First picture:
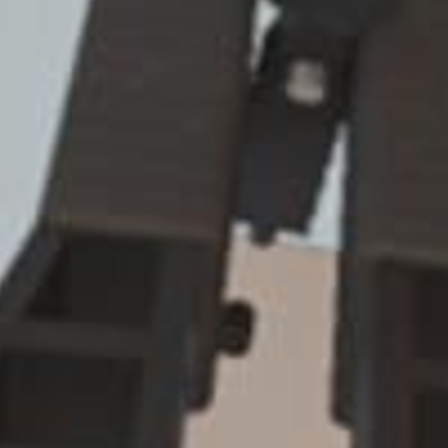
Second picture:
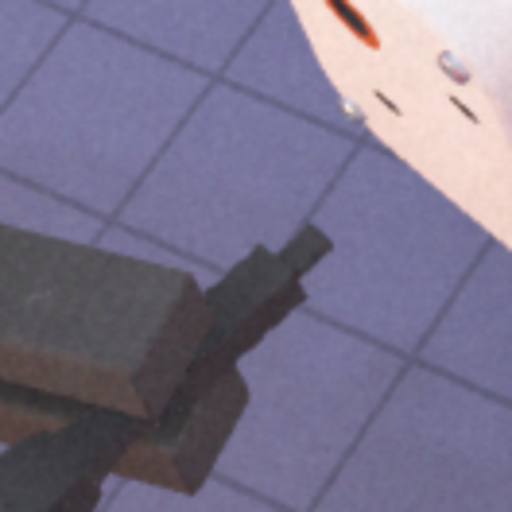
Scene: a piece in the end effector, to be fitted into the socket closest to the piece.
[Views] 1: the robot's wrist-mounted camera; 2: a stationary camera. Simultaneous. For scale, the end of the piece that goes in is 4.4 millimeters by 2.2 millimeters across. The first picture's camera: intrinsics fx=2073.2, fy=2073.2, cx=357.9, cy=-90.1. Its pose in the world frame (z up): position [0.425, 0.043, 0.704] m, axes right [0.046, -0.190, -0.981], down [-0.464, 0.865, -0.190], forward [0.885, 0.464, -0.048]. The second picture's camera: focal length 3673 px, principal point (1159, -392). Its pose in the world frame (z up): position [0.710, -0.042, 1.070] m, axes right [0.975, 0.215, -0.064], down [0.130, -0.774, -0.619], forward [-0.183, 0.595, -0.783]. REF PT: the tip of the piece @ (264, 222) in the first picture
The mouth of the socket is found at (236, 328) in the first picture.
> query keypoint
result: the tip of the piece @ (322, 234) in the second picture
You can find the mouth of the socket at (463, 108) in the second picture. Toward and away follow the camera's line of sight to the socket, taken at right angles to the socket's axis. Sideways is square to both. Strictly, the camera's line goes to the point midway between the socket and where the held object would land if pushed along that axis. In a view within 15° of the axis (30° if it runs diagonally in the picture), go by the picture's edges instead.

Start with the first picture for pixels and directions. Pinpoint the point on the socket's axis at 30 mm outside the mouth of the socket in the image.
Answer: (277, 169)

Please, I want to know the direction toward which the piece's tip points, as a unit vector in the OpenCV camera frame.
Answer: [-0.15, 0.53, 0.83]

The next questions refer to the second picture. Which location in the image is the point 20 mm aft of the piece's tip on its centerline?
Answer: (188, 357)

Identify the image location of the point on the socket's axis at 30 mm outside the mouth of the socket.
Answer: (269, 285)

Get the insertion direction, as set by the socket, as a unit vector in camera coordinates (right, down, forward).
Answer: [0.66, -0.62, 0.43]

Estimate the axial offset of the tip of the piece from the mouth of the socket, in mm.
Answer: 21.8

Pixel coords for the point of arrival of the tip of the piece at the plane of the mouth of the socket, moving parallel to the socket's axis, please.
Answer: (461, 107)

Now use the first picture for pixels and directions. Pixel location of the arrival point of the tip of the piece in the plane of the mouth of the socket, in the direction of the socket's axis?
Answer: (235, 331)
